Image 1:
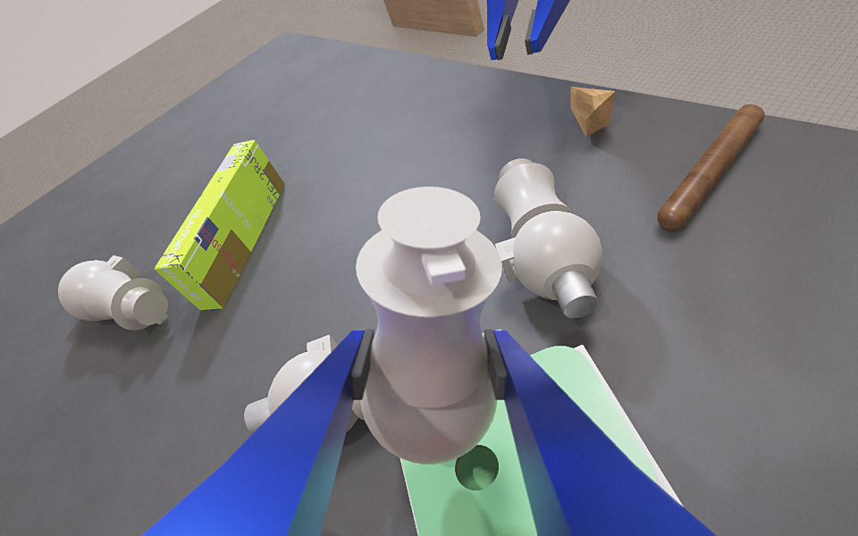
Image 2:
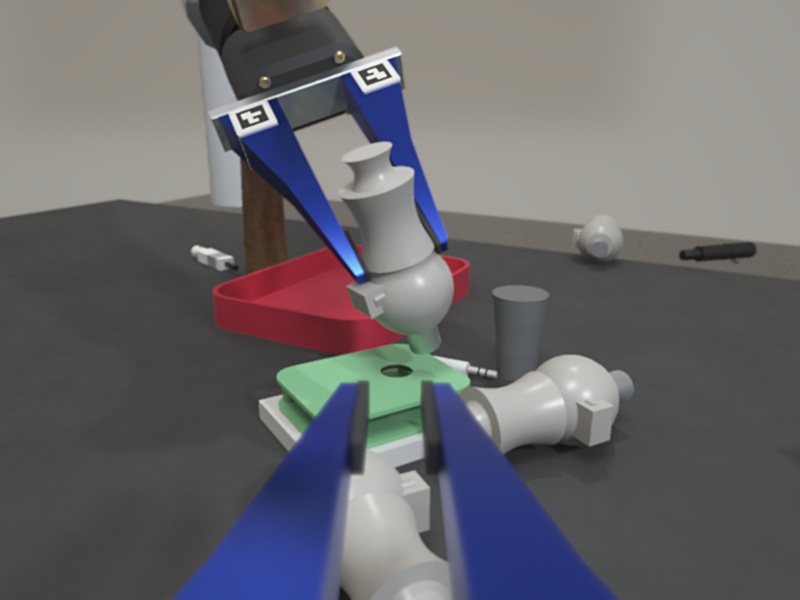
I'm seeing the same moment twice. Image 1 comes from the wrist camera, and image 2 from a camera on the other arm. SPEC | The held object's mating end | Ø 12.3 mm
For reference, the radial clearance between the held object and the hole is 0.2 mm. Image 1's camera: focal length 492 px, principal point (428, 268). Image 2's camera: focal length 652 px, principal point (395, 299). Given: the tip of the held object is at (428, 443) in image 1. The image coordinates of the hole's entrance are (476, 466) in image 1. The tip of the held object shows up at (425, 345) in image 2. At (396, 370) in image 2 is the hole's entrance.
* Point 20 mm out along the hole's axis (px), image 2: (396, 322)
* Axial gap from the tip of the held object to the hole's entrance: 11.0 mm
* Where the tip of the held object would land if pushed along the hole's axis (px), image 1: (440, 457)
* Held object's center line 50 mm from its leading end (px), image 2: (390, 228)
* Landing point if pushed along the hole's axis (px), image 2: (425, 371)
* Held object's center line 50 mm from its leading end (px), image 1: (428, 324)
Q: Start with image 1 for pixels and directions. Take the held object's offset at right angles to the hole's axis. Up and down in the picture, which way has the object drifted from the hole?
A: Up
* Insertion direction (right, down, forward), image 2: [0.00, 0.95, 0.30]
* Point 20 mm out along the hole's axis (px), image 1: (457, 439)
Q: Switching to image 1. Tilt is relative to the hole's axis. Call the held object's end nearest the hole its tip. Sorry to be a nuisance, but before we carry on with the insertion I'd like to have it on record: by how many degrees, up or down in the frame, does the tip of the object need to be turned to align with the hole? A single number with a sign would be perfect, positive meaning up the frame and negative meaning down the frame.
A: +5.7°
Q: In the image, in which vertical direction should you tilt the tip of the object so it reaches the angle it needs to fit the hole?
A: Up
